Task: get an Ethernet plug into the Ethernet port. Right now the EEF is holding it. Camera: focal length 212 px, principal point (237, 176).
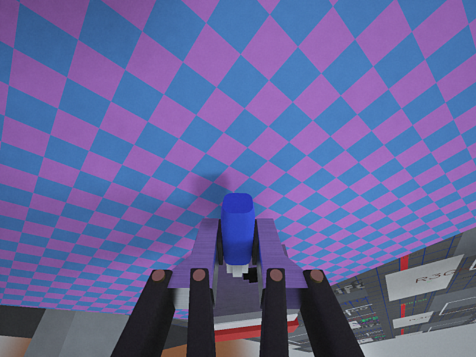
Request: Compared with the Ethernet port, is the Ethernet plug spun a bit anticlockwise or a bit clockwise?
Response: clockwise
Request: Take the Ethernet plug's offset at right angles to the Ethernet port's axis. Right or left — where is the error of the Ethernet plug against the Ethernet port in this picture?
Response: Left
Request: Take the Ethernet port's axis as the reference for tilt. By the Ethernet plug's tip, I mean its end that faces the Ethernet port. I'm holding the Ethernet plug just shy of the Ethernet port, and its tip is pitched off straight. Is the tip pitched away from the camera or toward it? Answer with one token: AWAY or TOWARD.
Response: TOWARD
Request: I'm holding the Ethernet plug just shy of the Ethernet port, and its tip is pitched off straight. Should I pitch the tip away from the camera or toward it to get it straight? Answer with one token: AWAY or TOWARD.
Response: AWAY
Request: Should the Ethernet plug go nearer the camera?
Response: No
